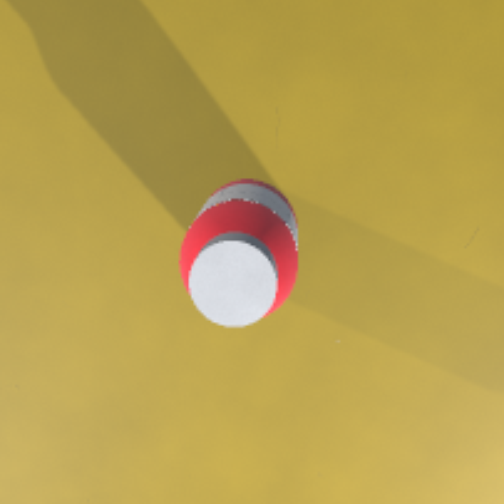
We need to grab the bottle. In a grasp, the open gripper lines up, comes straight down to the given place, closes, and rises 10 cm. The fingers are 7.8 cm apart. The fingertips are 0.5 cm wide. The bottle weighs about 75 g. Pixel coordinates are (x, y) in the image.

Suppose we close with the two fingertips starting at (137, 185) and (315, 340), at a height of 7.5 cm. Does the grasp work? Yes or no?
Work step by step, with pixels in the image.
Way in: clear.
The fingers overlap it by 1.7 cm from their tips.
Width at the pads: 2.8 cm
Once gripped, the pads press on it about 15° from head-on.
Weight: about 75 g
Center of mass: (242, 250), 0.0 cm horizontally from the middle of where it's gripped
The pads can hold that.
Answer: Yes
